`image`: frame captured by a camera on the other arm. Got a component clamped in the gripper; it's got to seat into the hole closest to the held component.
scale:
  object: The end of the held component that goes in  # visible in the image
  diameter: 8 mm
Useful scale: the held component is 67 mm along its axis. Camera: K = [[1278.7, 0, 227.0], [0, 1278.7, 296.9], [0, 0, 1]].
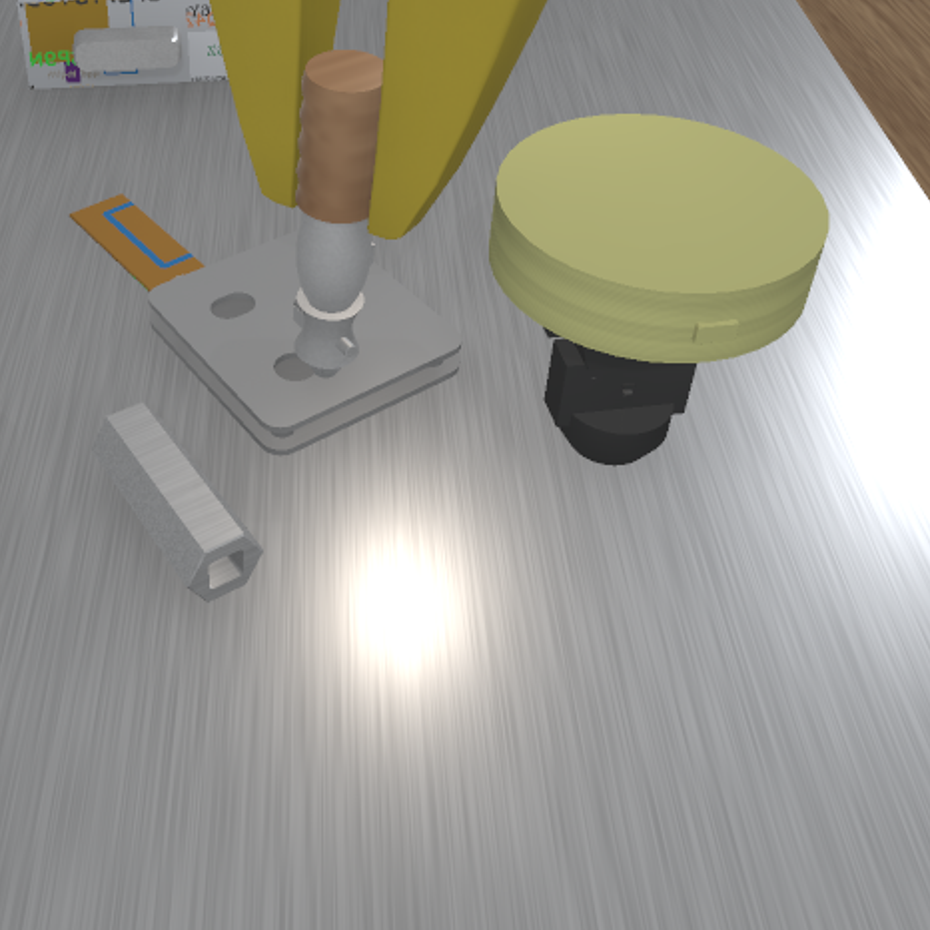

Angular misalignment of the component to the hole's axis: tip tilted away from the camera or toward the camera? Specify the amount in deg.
away, 1 deg

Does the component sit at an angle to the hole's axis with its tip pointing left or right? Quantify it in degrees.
left, 2 deg

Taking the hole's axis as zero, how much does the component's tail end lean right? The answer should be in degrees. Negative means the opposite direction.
2

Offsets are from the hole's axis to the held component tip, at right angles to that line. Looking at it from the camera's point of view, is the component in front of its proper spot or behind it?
front

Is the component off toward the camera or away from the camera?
toward the camera

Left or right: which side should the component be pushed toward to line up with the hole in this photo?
left

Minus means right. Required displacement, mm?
6 mm
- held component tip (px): (324, 369)
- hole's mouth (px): (295, 366)
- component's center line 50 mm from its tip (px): (341, 158)
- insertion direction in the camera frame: [0.03, 0.78, 0.62]
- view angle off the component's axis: 47 deg
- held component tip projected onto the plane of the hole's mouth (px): (324, 378)
